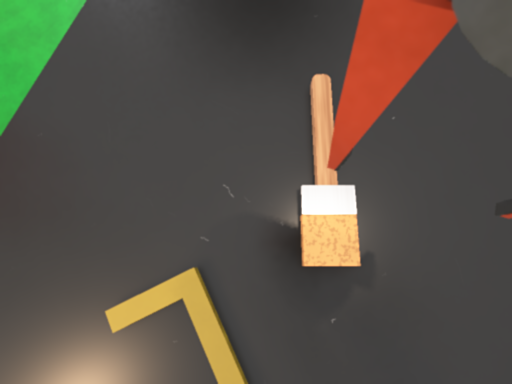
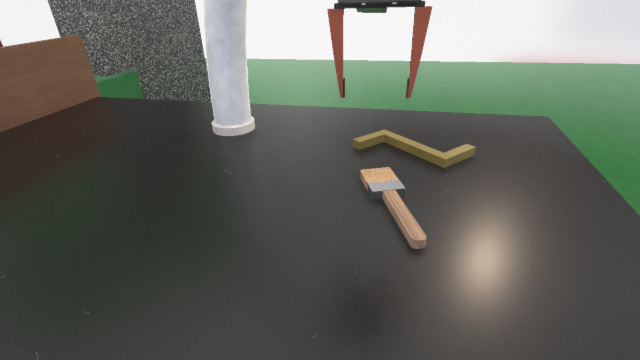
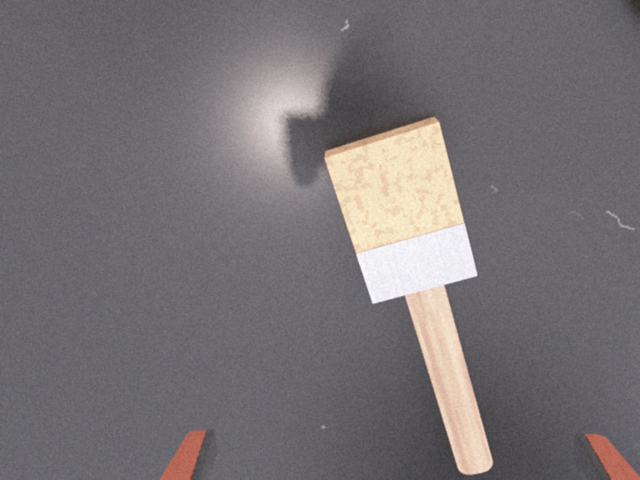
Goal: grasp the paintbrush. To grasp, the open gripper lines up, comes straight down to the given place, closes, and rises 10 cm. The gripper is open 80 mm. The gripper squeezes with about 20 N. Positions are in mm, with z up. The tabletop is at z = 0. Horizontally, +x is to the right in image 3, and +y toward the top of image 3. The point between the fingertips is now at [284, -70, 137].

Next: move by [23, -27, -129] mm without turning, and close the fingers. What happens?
It's held firmly, and lifts cleanly.
